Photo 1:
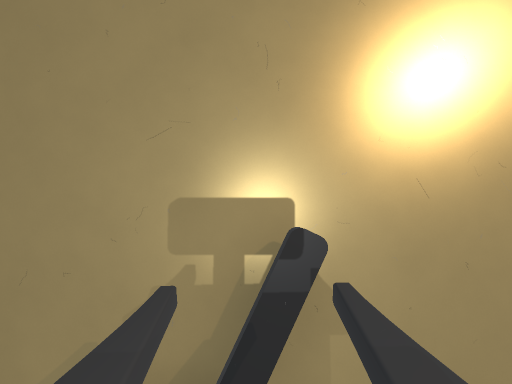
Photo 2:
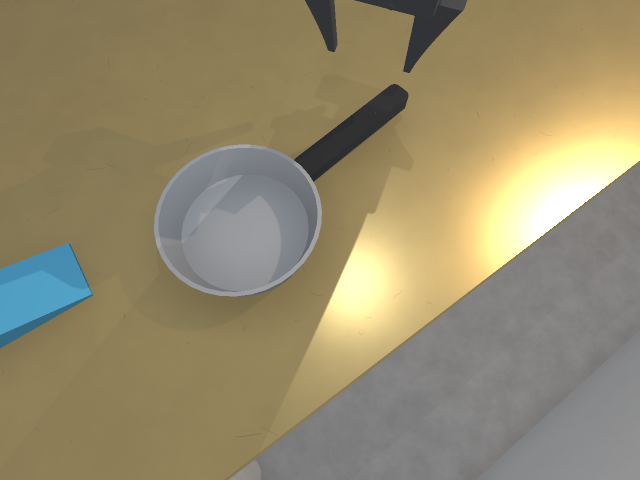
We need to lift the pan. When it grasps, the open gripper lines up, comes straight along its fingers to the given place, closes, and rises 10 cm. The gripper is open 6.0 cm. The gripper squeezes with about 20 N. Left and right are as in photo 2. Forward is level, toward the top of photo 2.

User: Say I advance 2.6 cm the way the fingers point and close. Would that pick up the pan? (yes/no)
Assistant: no
